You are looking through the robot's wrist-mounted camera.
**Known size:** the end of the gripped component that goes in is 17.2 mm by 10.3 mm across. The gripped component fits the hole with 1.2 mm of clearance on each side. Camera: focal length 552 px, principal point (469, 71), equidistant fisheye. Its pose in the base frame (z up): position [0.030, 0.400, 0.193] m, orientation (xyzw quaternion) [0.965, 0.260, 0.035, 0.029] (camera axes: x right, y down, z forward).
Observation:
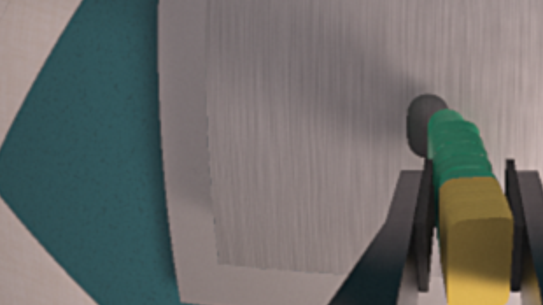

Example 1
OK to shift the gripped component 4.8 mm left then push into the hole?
No. Tilt the gripped component's tail end 6 degrees left and 18 degrees up in the image, pivoting on its leading end. Then make that move, and slide it straight in.
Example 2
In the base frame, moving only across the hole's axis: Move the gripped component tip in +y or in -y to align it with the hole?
-y
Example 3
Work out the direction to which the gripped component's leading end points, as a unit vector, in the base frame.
[-0.25, 0.21, -0.94]
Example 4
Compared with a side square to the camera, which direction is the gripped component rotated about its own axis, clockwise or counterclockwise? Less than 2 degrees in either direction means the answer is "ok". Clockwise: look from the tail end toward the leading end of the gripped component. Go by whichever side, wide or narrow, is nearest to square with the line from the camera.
clockwise
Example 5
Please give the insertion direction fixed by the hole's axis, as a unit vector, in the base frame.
[0.00, 0.00, -1.00]
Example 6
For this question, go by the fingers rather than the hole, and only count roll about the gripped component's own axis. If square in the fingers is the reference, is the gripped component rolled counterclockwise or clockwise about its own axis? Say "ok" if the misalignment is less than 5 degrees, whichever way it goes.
ok
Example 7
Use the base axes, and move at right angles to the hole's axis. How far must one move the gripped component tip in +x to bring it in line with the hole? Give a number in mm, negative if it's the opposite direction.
-4.2
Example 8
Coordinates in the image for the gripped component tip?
(444, 128)
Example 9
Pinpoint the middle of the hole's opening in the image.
(428, 126)
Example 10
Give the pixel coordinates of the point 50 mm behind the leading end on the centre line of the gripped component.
(472, 237)
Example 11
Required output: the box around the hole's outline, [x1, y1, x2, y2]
[406, 94, 449, 158]
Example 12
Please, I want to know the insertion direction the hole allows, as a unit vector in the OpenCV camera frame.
[-0.05, -0.07, 1.00]
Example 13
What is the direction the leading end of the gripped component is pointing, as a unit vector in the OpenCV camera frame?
[-0.16, -0.38, 0.91]
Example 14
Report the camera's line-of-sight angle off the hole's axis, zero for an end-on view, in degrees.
10 degrees
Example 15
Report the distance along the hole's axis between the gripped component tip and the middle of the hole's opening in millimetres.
Can't tell exactly from nearly end-on: roughly 0 to 12 mm. A side view would settle it.
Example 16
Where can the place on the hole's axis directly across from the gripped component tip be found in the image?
(428, 128)
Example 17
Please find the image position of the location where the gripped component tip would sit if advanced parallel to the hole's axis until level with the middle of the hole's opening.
(444, 127)
